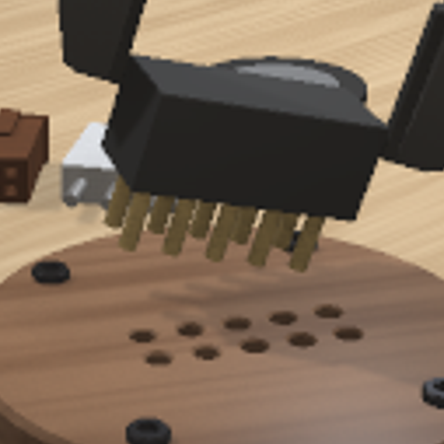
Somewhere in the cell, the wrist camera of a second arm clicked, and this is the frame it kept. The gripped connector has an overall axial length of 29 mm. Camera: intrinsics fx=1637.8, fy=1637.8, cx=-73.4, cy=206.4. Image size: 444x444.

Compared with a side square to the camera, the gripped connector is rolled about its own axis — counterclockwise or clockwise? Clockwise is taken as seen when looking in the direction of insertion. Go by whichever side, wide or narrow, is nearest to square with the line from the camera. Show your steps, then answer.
Across its leading end, its midline runs from (111, 234) to (295, 257)
Square to the camera, that would run from (108, 213) to (303, 279)
So it's rolled about 28° counterclockwise
Answer: Counterclockwise
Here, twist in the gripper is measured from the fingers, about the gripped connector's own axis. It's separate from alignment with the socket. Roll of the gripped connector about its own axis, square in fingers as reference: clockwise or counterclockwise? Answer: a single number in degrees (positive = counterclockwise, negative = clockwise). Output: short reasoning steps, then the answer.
Across its leading end, its midline runs from (111, 234) to (295, 257)
Square in the fingers, that would run from (106, 217) to (304, 274)
So it's rolled about 22° counterclockwise
Answer: 22
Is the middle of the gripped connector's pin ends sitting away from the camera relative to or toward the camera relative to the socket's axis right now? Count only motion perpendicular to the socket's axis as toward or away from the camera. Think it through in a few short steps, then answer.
Leading end at (205, 246), socket at (245, 334)
Gap along the axis ≈ 6.9 mm
Pushed straight in, it lands at (204, 282)
Its miss has a component of 50.1 px away from the camera
Scale that way ≈ 2.7 px/mm
Offset = 50.1 / 2.7 = 18.6 mm
Answer: Away
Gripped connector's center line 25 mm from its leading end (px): (250, 114)
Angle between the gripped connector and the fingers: 0°
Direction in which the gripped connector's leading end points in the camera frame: [-0.23, 0.88, 0.41]
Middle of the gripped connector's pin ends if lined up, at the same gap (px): (246, 296)
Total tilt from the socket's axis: 16°
